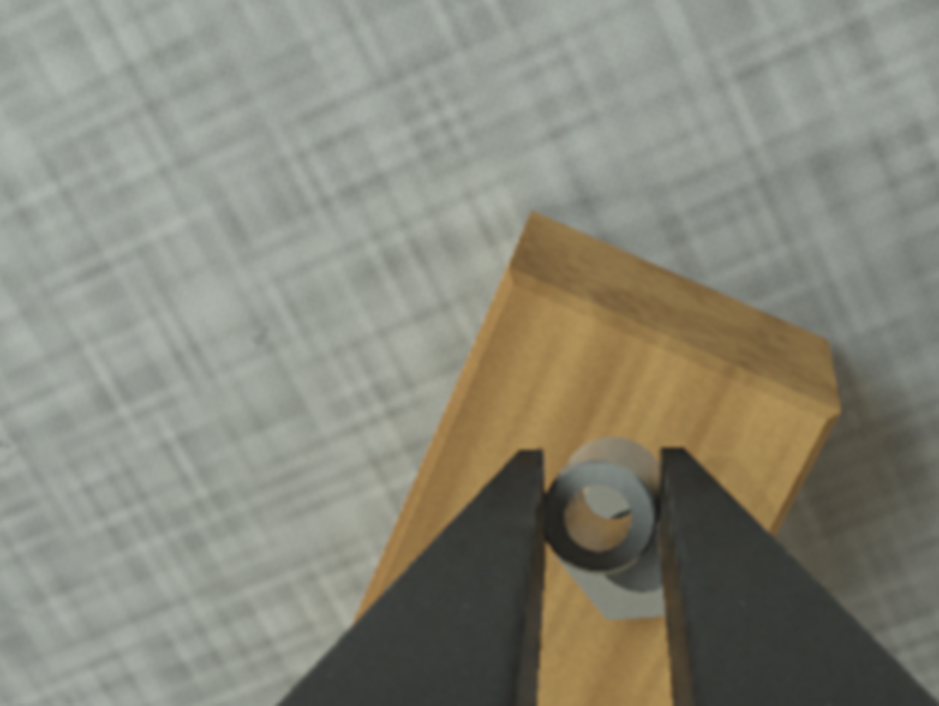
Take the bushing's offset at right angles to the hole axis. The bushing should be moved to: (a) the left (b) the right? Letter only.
b

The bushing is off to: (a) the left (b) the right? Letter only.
a

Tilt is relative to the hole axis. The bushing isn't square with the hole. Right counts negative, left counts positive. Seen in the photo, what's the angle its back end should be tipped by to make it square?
-3.1°

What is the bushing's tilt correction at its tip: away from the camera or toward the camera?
The tip needs 14.7° toward the camera.

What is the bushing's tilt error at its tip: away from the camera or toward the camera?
The tip is off by 14.7° away from the camera.

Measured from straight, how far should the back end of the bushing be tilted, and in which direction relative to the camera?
14.7°, away from the camera

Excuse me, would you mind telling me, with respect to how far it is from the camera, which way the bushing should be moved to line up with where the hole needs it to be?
Farther from the camera
